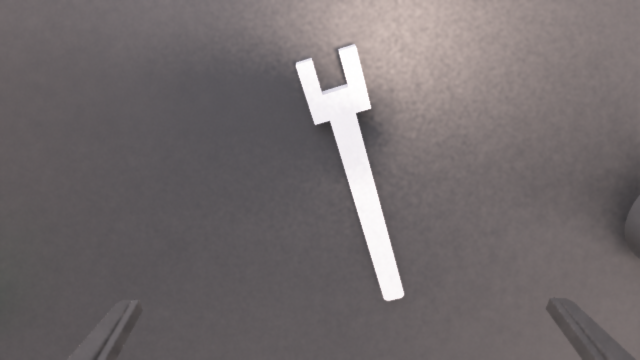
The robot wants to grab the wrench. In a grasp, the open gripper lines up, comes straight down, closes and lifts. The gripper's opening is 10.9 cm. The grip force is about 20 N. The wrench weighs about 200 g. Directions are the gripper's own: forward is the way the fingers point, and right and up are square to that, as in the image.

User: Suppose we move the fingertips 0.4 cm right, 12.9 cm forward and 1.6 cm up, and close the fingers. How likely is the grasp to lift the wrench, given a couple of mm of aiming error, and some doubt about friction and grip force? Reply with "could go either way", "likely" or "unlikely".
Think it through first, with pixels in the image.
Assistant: Open fingertips: (239, 109) and (434, 109)
Their height above the table: 0.5 cm
Way in: clear.
The fingers overlap it by 0.3 cm from their tips.
Width at the pads: 3.3 cm
Once gripped, the pads press on it about 10° from head-on.
Weight: about 200 g
Center of mass: (361, 183), 5.0 cm horizontally from the middle of where it's gripped
The pads can hold that.
Answer: likely

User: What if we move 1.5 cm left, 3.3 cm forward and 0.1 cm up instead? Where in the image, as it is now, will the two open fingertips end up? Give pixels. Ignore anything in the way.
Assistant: (137, 231) and (451, 230)

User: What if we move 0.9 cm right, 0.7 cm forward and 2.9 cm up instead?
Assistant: (166, 195) and (599, 194)

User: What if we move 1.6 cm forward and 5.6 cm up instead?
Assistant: (119, 78) and (574, 78)

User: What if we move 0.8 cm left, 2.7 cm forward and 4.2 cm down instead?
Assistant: (174, 332) and (457, 331)
